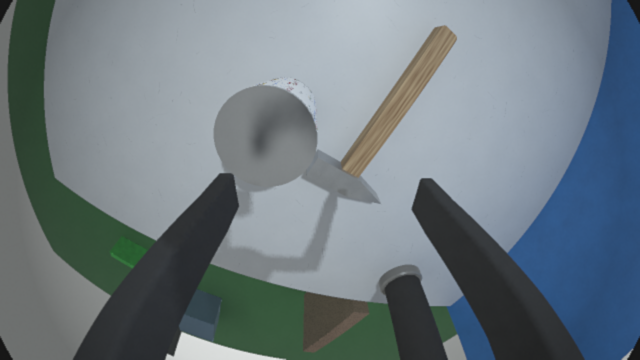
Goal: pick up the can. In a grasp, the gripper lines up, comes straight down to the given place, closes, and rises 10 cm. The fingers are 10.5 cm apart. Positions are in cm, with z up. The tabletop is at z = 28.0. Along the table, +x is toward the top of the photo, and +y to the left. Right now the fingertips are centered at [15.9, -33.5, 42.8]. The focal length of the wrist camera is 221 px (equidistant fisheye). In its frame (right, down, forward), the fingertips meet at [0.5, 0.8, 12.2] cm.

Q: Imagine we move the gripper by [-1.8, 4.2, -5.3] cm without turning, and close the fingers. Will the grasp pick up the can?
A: No.

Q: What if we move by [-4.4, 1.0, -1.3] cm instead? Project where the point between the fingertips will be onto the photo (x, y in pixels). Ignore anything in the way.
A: [311, 236]

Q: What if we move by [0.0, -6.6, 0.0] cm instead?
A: [434, 191]

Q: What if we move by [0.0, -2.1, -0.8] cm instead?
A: [363, 186]

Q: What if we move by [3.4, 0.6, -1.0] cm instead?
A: [318, 129]

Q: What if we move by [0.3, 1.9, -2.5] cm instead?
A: [296, 169]

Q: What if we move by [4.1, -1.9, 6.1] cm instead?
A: [423, 187]

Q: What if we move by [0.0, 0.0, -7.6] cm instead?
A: [323, 145]

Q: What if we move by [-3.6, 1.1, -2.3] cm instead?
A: [311, 218]
